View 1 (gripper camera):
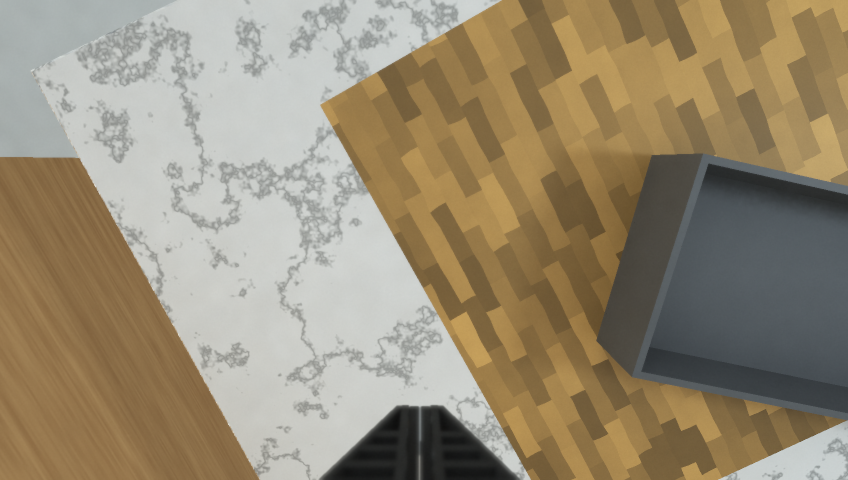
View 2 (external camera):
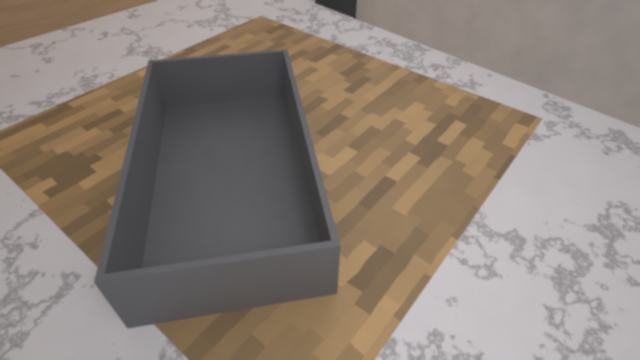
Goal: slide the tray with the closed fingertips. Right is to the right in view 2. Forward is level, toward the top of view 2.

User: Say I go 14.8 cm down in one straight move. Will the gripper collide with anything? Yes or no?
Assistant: No
